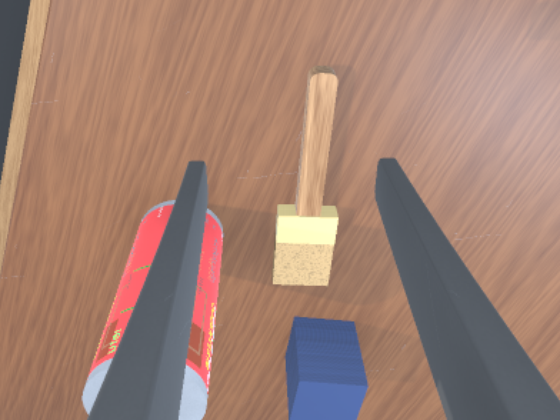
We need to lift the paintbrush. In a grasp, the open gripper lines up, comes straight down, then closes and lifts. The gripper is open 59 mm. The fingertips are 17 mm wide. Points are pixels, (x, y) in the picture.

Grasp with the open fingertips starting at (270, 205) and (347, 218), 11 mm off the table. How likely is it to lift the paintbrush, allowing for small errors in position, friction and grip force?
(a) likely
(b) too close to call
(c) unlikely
b
